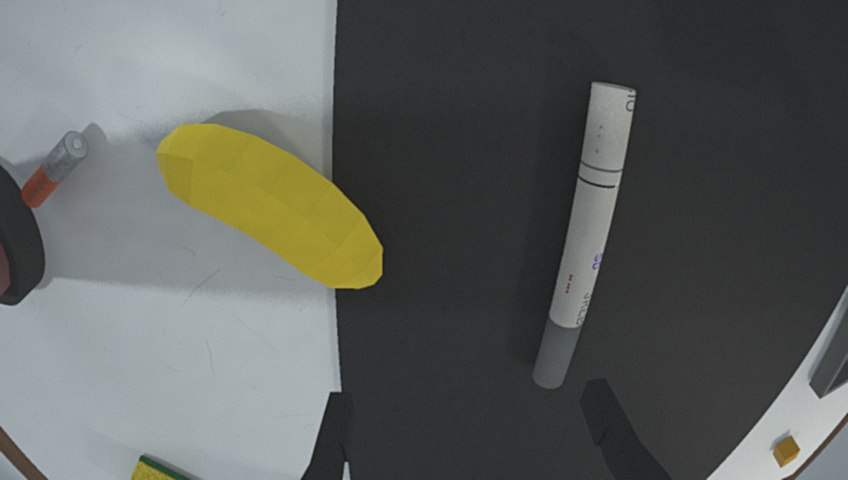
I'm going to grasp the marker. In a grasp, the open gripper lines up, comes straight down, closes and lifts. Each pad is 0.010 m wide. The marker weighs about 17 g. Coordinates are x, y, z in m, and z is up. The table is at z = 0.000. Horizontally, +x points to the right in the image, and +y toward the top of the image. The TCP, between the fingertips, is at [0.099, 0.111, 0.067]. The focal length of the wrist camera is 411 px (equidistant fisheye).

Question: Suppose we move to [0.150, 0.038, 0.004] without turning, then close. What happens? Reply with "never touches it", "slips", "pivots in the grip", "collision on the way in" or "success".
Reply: never touches it

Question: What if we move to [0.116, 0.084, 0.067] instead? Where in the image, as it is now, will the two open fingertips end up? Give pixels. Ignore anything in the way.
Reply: [411, 451] and [604, 433]

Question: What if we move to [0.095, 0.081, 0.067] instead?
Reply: [352, 455] and [549, 446]

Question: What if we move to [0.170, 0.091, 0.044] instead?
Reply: [555, 380] and [699, 359]

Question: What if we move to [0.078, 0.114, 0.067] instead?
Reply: [281, 393] and [516, 391]
